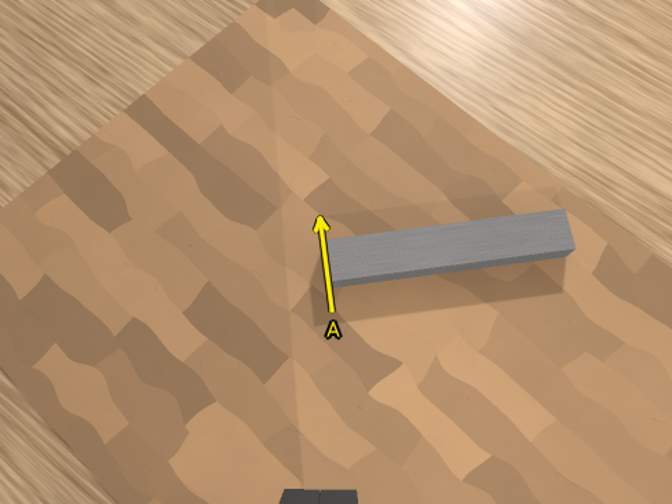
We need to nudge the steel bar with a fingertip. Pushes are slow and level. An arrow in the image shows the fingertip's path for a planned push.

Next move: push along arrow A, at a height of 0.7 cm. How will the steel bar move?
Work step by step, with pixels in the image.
The push goes from (332, 311) to (320, 218).
In the image, it goes mostly up.
The center of mass is at (445, 248).
The push's line passes left of the center of mass.
Pushing up, left of the center of mass, turns it clockwise.
Answer: It slides, and turns clockwise by about 25° (seen from above).
